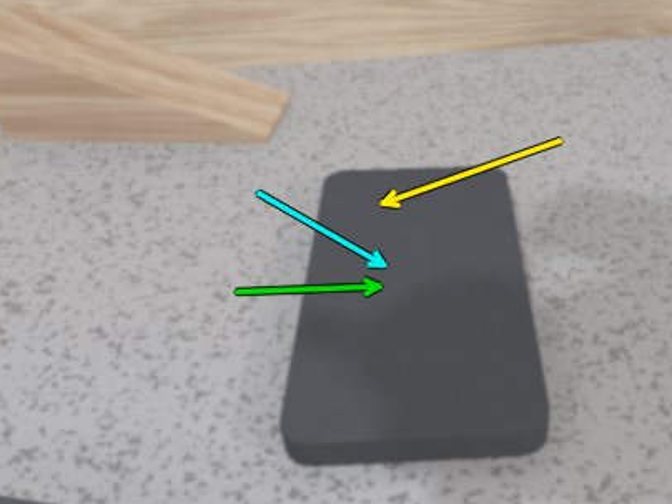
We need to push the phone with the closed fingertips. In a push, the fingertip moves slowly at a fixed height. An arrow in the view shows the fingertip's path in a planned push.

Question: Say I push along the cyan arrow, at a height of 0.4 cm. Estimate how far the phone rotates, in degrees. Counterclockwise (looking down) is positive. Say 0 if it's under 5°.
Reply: -22
